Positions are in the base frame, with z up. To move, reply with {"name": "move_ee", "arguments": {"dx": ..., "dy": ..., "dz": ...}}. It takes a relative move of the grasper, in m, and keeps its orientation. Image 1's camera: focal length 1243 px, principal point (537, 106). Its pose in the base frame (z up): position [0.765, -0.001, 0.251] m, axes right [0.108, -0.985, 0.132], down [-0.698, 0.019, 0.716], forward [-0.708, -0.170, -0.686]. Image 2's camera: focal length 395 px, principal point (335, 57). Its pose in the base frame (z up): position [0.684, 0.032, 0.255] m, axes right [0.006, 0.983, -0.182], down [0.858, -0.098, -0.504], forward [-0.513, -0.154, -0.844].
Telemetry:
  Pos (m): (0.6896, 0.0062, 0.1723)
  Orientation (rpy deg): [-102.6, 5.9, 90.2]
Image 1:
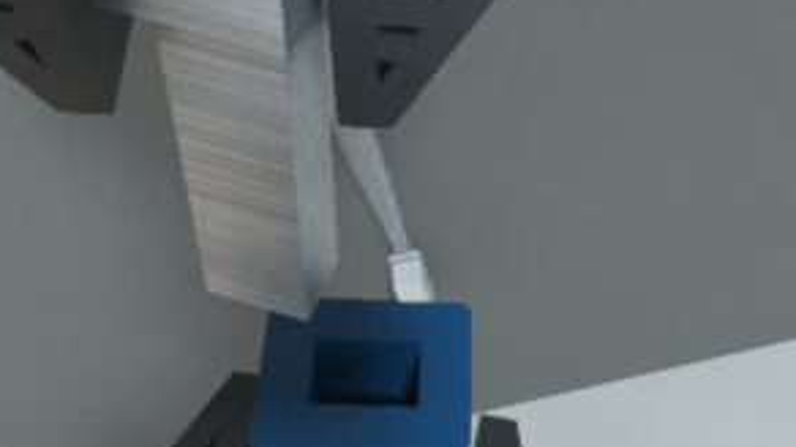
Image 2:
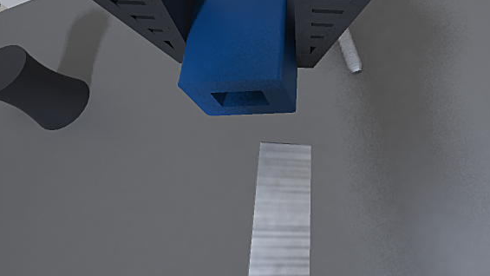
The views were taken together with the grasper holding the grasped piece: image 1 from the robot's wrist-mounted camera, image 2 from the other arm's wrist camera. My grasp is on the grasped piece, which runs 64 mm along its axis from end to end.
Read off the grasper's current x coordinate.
0.6896 m

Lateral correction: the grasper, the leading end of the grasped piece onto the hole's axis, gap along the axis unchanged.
{"name": "move_ee", "arguments": {"dx": 0.0002, "dy": -0.0097, "dz": 0.0049}}
